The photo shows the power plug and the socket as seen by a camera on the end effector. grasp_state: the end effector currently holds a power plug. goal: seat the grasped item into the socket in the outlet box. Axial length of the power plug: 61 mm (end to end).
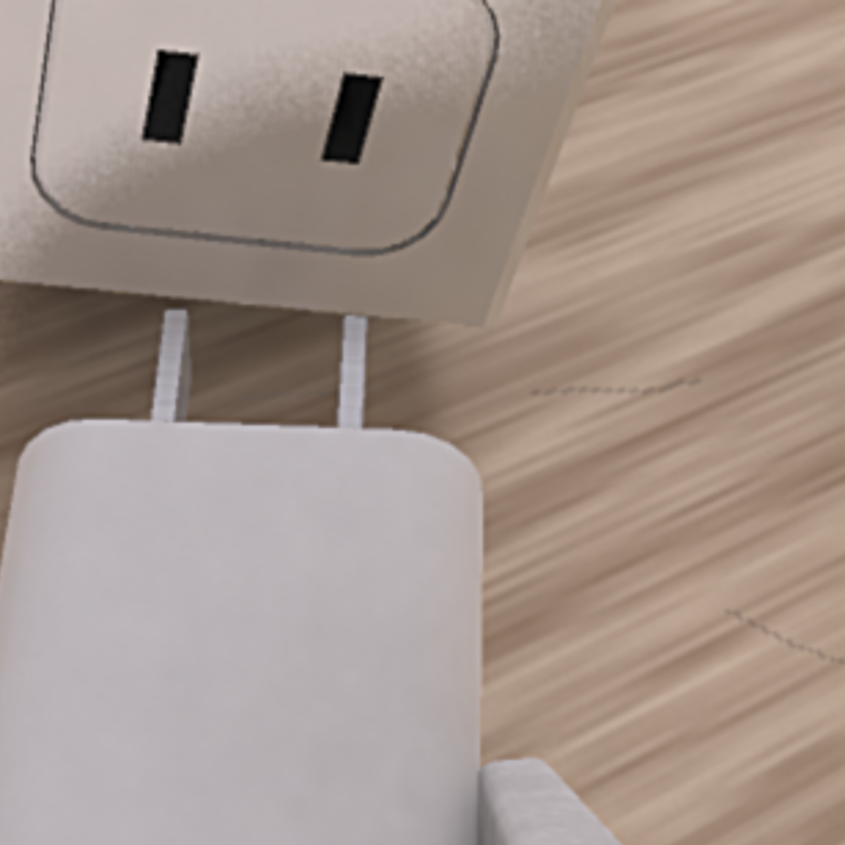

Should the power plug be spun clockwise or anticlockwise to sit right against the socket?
clockwise
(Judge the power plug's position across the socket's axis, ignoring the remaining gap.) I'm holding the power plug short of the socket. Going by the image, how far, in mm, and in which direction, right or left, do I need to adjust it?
1.4 mm, right
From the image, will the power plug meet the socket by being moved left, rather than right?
No
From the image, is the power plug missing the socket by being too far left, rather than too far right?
Yes
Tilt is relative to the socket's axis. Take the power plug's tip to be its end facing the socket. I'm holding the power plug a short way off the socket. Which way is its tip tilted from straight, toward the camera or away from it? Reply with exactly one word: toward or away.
away
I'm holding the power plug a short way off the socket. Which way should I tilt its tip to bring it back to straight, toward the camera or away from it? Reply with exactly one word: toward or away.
toward
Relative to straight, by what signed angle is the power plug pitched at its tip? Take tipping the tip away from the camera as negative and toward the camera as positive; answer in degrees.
-2°
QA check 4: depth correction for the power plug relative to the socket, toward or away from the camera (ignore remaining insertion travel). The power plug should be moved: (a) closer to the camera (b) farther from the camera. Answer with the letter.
a
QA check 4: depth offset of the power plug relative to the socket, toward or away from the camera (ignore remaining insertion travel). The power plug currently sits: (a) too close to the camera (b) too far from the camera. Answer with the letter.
b
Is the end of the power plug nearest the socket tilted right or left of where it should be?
right
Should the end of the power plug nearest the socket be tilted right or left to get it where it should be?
left
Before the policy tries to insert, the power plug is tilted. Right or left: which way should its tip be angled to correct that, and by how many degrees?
Left, 8 degrees
